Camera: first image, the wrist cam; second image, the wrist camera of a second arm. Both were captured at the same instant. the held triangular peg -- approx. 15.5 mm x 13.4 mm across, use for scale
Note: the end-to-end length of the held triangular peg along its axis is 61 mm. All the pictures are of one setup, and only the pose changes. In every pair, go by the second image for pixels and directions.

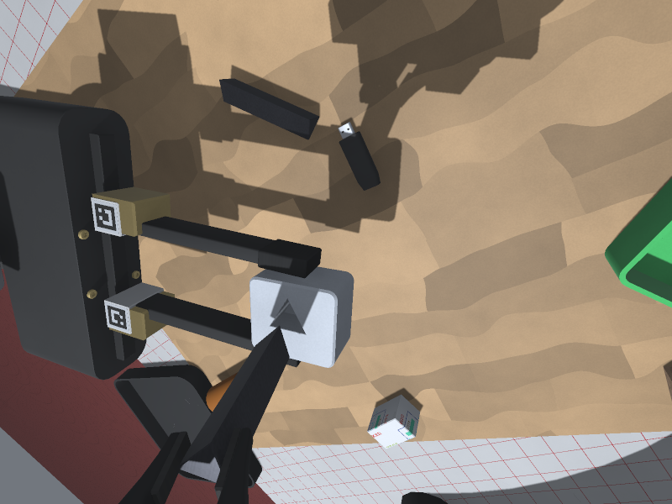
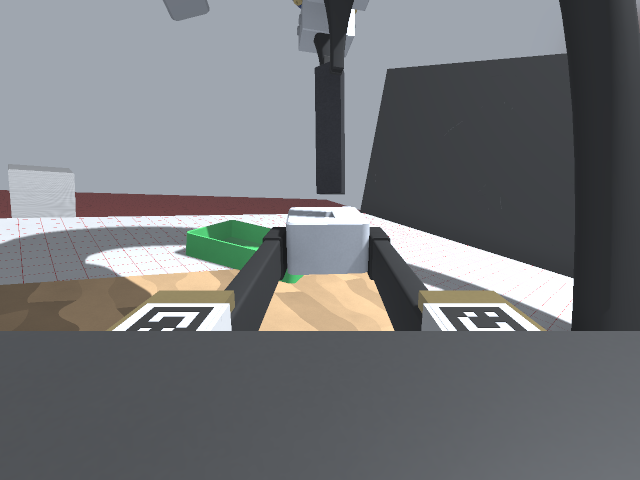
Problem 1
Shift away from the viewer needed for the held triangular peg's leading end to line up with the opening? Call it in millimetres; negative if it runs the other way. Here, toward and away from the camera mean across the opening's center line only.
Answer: 0.1
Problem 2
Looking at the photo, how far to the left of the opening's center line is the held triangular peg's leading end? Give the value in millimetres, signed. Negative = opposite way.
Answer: -5.6
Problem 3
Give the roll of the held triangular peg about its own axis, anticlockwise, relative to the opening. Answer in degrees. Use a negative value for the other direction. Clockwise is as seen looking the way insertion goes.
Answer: -14
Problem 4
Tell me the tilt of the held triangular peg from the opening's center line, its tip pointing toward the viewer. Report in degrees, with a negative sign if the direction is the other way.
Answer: 11
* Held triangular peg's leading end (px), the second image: (334, 193)

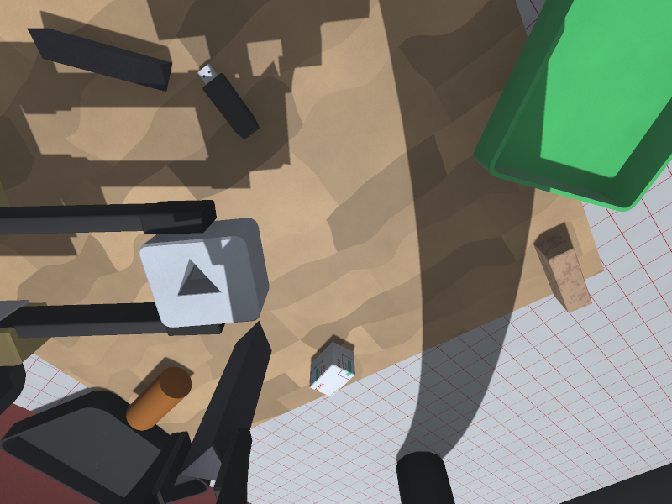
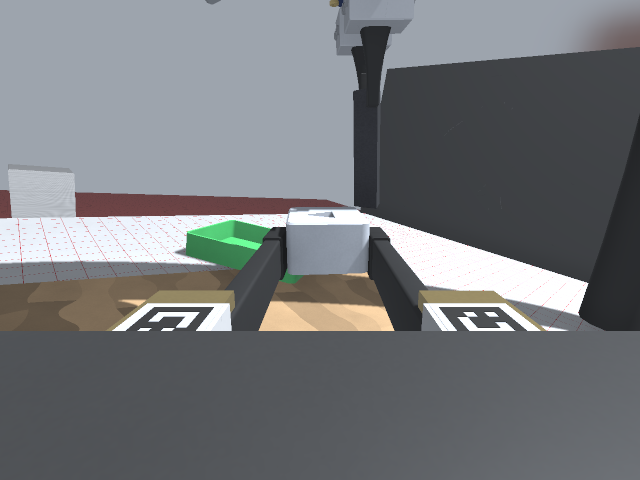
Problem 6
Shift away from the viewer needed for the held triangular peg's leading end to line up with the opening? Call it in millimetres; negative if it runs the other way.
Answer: -22.8
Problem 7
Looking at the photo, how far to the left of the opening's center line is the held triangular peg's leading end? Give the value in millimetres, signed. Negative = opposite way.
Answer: -24.6
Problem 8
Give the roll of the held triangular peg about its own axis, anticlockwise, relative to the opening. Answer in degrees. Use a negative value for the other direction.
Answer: -19
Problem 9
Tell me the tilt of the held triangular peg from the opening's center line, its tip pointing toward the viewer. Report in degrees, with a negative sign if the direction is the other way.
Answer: 0
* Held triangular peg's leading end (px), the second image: (369, 206)

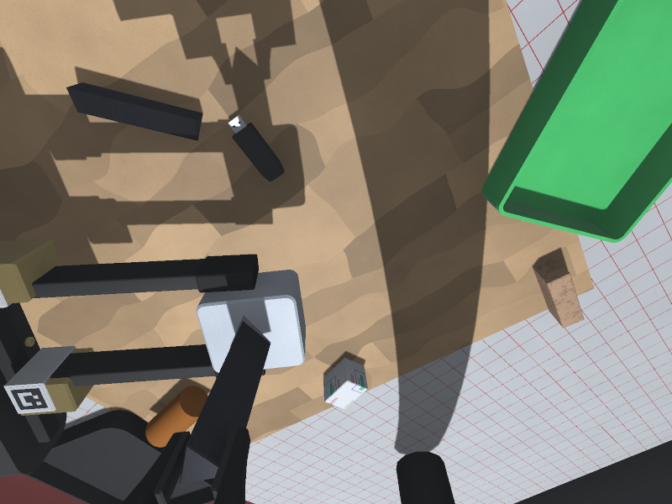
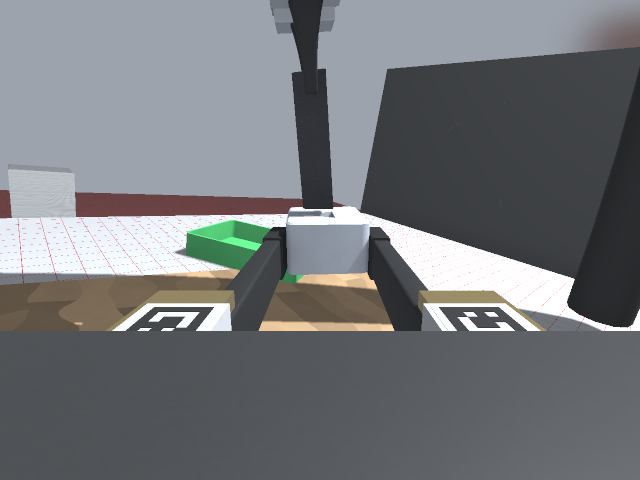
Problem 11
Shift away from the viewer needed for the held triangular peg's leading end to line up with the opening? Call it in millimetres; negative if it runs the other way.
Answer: -1.5
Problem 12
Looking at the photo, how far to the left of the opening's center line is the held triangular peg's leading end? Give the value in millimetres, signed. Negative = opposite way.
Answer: 1.0
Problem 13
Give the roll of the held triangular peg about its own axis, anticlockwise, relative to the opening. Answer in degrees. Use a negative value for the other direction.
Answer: 9
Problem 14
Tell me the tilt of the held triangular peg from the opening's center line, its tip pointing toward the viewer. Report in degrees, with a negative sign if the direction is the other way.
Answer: -3
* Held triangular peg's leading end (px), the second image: (320, 206)
